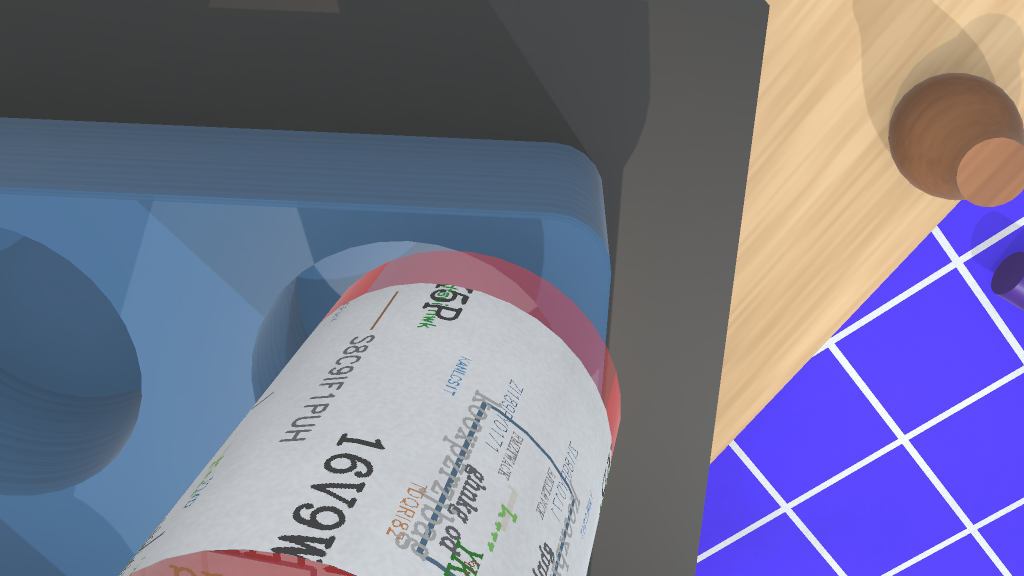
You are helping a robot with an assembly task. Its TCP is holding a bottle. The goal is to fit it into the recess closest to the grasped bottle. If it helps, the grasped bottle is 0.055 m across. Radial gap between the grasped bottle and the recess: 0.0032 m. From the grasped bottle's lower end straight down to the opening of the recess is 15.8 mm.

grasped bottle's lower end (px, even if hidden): (467, 388)
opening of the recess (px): (408, 387)
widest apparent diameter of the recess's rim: 316 px
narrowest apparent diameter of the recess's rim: 271 px
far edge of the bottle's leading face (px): (443, 500)
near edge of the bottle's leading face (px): (493, 262)
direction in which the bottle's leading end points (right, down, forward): [0.20, -0.42, 0.88]
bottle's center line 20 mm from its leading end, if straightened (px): (457, 452)
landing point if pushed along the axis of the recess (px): (473, 346)

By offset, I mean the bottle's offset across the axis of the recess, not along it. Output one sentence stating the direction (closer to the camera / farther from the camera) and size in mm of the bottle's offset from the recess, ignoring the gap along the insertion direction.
The bottle is 11 mm closer to the camera.

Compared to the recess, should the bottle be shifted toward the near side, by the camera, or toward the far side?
Toward the far side, 11 mm.

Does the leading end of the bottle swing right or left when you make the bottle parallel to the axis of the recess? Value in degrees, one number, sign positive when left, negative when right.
9

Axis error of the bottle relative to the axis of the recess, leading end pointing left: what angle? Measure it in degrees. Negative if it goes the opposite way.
-9

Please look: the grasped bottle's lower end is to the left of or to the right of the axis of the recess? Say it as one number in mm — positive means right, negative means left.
11

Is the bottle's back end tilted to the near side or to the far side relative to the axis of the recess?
far side

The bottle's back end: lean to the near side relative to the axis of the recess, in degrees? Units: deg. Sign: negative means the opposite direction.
-2
